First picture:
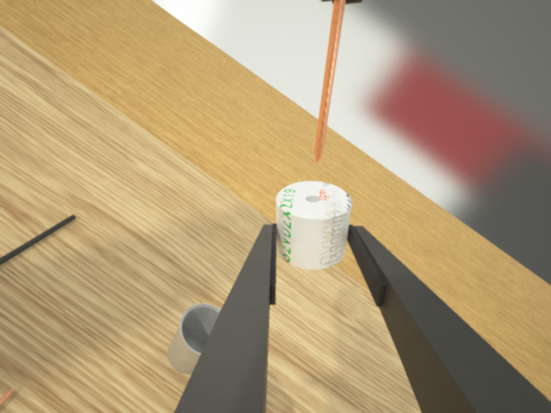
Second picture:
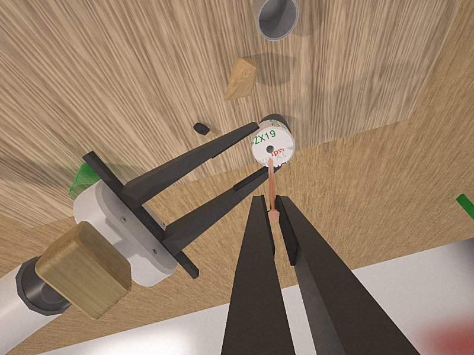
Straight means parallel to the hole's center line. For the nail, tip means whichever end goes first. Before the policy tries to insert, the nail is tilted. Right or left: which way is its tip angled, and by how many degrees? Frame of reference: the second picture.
Right, 5 degrees
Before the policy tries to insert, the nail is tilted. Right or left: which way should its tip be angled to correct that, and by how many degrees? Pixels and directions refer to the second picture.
Left, 5 degrees
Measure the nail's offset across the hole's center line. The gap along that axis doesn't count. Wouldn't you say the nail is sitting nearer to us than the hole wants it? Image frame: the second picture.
No
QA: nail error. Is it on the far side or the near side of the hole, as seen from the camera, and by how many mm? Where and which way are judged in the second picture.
Far side, 1 mm
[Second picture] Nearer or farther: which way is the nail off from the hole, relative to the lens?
Farther
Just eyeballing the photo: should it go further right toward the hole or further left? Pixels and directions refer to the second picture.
It should go further right.
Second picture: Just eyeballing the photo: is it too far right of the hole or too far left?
It's too far left.
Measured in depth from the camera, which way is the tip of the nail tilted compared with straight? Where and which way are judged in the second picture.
Toward the camera
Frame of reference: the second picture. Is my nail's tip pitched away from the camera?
No.
